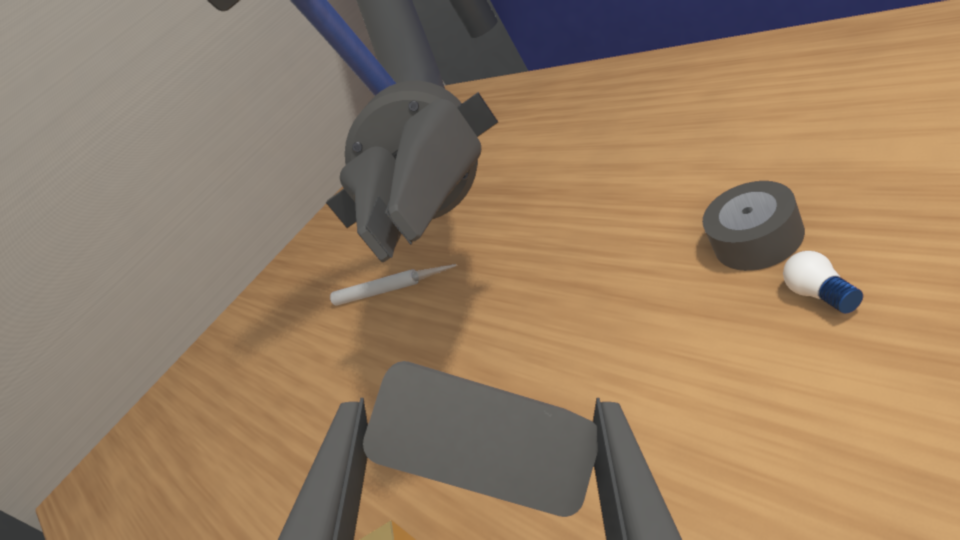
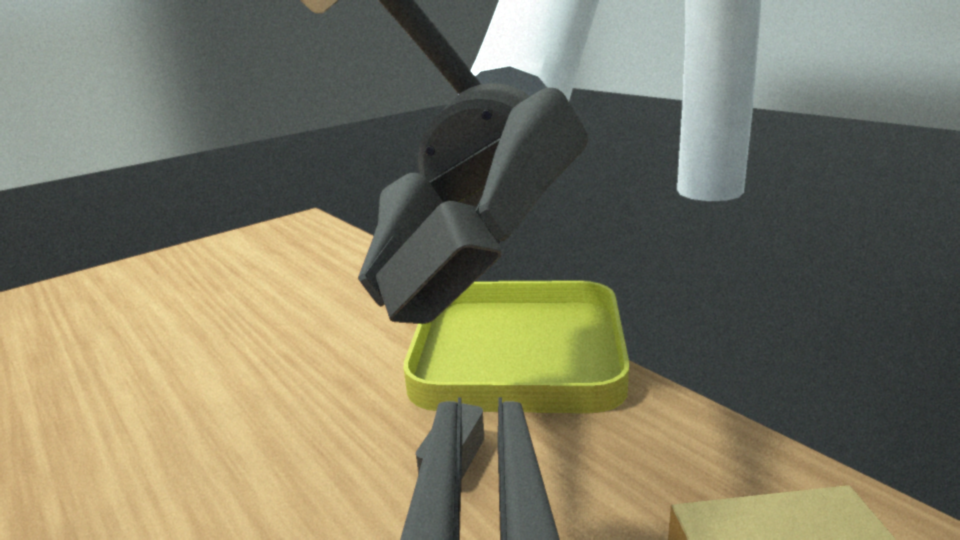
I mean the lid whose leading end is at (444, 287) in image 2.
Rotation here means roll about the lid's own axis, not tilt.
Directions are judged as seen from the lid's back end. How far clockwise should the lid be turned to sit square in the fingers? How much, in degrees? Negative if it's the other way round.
-16.8
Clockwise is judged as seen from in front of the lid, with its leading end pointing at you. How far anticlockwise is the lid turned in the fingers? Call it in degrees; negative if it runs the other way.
16.8
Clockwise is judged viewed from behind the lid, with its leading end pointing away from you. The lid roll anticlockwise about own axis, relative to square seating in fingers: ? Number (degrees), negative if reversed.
-16.8
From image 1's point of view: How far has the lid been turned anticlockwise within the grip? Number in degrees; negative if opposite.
-16.8
